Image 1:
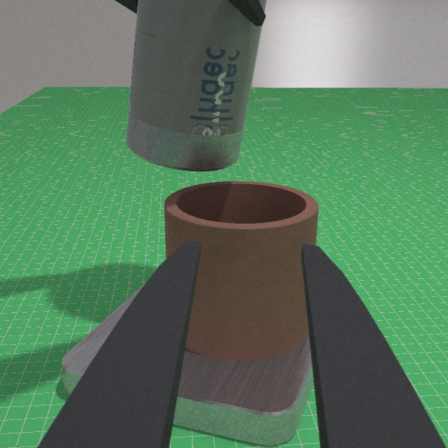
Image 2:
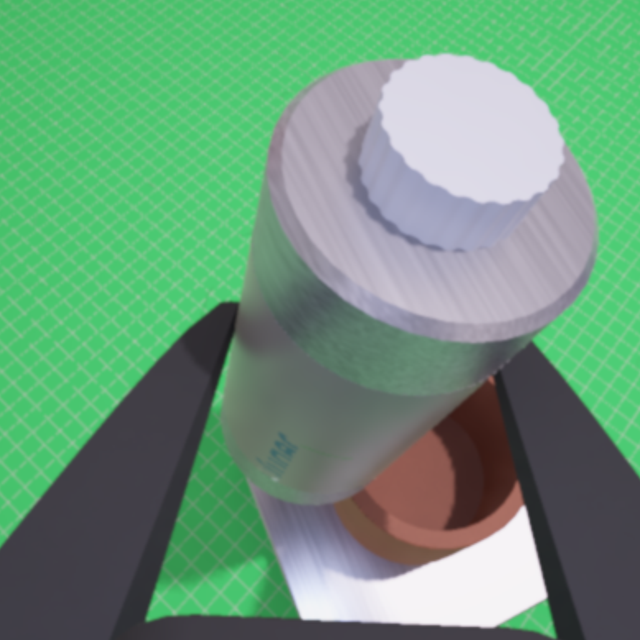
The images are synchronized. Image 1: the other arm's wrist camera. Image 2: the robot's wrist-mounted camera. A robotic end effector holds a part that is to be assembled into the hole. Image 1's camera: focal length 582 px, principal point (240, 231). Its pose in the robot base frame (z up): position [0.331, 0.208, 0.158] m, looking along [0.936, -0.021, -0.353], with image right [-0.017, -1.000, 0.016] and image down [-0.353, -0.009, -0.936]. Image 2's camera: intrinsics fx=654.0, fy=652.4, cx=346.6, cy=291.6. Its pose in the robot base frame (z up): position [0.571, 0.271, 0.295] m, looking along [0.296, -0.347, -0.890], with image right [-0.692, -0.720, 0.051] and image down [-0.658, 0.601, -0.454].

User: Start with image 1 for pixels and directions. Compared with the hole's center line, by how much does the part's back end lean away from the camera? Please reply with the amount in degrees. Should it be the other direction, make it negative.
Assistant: -6

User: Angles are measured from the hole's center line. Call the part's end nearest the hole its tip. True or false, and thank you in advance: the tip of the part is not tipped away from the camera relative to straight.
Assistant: False

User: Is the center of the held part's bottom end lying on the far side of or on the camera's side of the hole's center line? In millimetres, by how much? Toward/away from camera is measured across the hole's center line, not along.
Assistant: Far side, 32.8 mm

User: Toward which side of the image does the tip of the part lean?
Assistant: Left

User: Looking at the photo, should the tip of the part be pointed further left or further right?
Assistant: It should be pointed further right.
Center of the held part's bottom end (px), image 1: (182, 151)
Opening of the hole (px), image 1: (241, 201)
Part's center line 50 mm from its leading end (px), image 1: (196, 48)
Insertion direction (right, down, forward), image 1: [-0.02, 0.94, 0.35]
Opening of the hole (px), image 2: (436, 439)
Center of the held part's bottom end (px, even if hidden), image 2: (309, 415)
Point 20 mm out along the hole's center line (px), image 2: (447, 423)
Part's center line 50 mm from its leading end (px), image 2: (344, 353)
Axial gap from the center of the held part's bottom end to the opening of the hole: 15.4 mm
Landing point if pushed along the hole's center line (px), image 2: (309, 428)
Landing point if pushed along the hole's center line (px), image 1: (183, 181)

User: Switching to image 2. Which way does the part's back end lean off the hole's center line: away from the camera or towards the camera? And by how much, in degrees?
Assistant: Away, 5 deg

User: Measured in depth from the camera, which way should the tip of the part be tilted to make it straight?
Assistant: Away from the camera
